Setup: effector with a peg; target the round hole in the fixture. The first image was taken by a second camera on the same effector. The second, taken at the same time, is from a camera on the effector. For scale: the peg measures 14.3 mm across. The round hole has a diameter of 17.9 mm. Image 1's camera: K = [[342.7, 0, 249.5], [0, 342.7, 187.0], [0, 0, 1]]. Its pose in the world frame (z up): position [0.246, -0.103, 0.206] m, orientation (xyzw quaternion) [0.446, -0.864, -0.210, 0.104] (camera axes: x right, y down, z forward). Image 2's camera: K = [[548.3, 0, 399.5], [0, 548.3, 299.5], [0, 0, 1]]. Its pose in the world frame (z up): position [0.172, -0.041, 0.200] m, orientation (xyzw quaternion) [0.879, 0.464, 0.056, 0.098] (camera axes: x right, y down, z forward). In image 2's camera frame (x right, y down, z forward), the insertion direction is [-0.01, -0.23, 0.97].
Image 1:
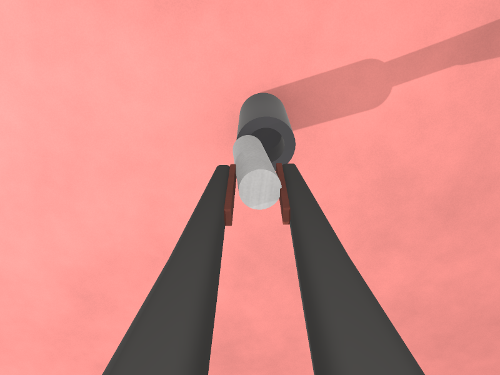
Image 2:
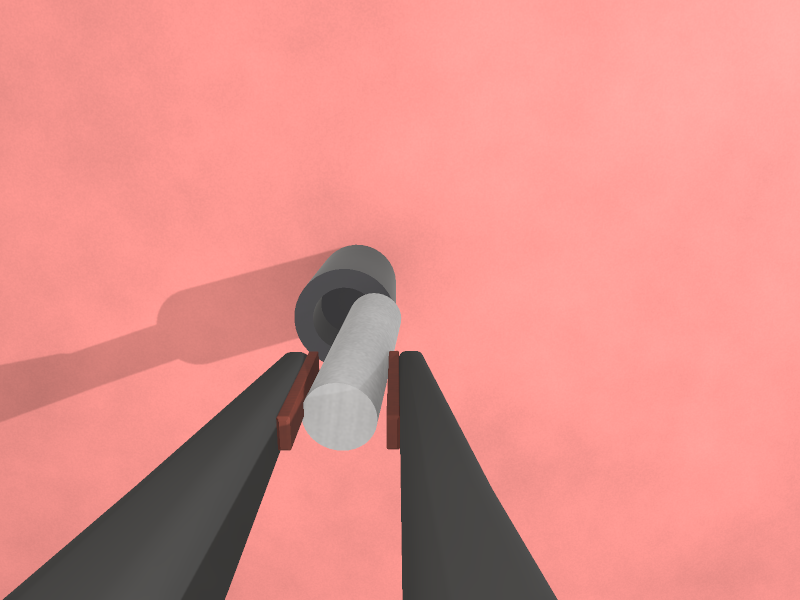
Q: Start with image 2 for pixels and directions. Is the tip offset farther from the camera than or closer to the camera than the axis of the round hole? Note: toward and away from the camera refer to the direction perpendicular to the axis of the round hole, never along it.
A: Closer
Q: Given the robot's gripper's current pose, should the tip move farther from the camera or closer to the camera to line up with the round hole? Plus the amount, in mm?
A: 3 mm farther
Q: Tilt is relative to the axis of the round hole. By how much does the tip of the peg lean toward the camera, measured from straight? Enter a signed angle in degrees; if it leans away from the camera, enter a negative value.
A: 7°
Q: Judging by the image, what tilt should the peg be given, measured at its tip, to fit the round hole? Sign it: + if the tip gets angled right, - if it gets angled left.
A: -4°
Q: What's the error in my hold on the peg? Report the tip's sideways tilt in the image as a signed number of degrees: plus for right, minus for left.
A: 4°
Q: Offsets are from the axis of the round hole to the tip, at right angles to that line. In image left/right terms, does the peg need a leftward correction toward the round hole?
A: Yes
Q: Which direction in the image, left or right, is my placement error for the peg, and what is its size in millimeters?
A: Right, 8 mm
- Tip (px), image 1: (247, 150)
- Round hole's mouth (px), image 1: (265, 145)
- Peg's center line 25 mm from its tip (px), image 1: (252, 165)
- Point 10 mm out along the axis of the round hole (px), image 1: (266, 153)
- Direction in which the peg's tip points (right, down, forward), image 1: [-0.09, -0.36, 0.93]
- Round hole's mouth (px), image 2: (345, 319)
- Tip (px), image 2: (375, 317)
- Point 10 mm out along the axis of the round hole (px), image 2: (341, 328)
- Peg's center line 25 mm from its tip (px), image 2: (361, 356)
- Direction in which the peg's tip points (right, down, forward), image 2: [0.09, -0.33, 0.94]
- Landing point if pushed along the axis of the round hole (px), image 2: (375, 315)
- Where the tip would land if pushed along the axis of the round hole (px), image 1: (247, 148)
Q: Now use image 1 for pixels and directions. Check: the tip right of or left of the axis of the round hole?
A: Left
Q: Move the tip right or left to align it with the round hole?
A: Right
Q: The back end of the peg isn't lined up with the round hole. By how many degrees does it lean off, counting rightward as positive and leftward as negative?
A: +6°
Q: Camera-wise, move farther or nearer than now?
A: Nearer
